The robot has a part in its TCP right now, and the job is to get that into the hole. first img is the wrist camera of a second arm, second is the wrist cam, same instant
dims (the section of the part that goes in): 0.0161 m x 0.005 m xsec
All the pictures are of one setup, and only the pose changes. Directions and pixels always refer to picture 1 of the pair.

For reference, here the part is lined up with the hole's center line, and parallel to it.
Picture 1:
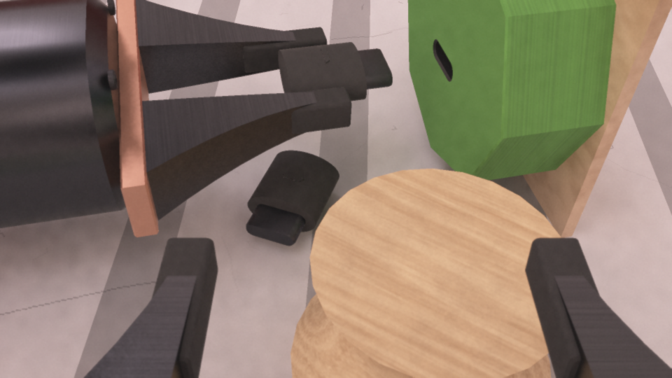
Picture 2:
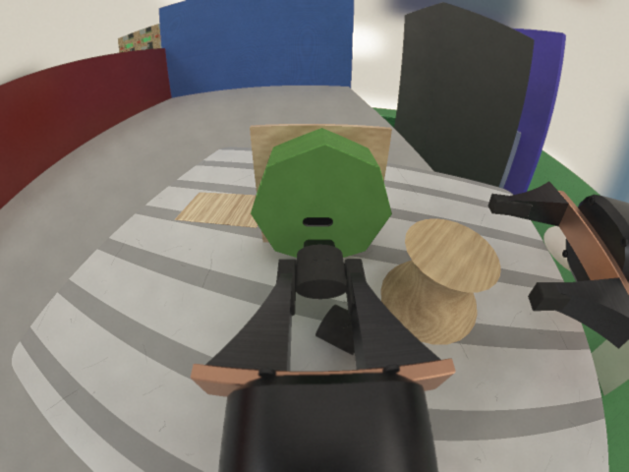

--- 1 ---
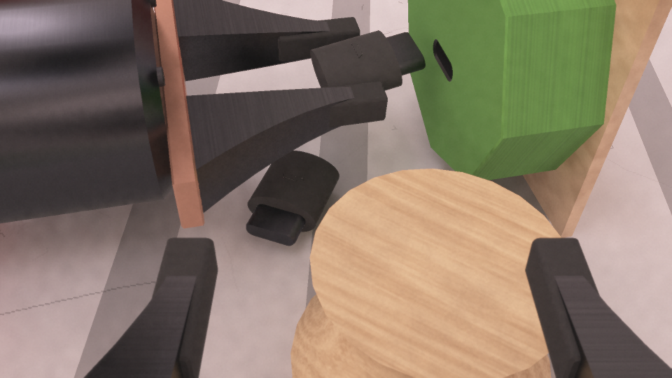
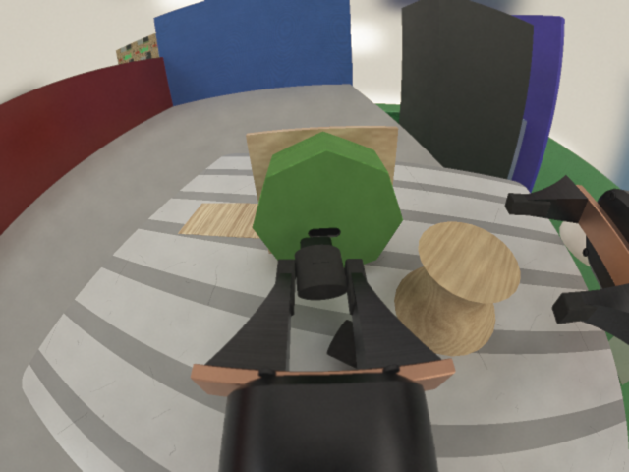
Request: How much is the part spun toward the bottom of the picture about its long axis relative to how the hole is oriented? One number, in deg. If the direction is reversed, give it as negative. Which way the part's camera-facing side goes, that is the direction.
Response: 3
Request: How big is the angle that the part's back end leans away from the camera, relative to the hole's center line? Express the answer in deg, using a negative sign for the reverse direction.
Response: 2
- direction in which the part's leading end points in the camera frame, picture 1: [0.95, -0.30, 0.12]

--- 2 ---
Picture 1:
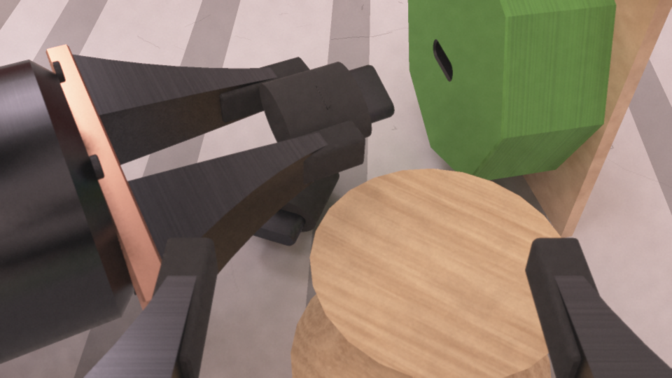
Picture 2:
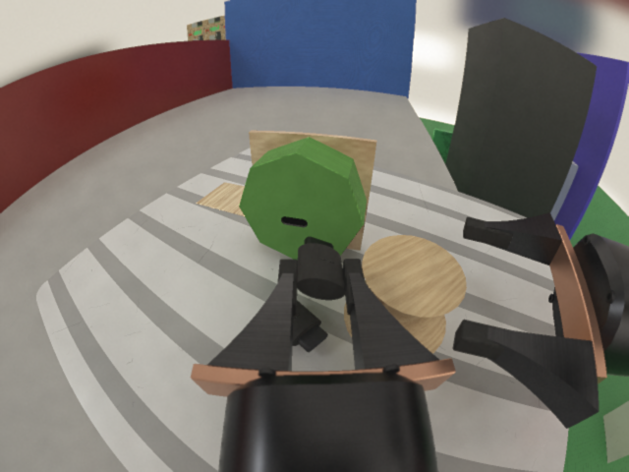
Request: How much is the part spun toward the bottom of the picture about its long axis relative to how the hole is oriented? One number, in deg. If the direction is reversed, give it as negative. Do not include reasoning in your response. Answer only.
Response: 23
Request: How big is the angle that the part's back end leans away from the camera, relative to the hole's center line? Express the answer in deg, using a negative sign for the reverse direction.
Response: -11
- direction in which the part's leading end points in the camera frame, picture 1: [0.89, -0.32, 0.34]
